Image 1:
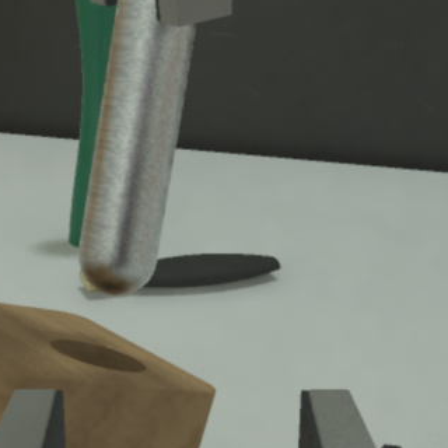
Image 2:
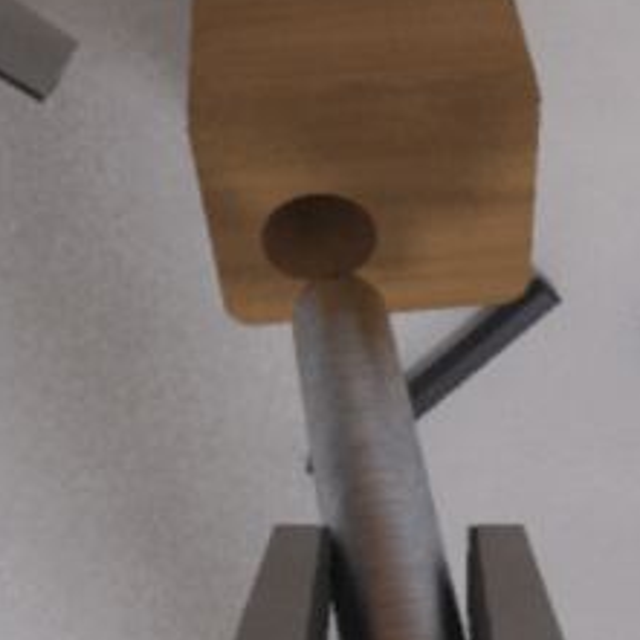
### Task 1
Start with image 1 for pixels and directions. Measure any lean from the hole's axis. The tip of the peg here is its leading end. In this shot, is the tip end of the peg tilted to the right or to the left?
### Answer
It's tilted to the right.
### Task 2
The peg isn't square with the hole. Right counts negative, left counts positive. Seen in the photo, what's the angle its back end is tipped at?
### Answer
6°
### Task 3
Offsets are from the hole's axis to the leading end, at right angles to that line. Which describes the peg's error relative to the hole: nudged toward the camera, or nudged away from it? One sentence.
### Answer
It's nudged away from the camera.
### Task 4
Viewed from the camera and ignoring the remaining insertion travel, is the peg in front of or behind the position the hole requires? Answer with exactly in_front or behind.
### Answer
behind
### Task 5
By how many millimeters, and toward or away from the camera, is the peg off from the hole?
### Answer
1.8 mm away from the camera.
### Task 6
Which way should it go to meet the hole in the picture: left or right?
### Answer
Right
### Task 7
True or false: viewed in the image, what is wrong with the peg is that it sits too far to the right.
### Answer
False
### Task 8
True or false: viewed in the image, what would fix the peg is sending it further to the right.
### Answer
True
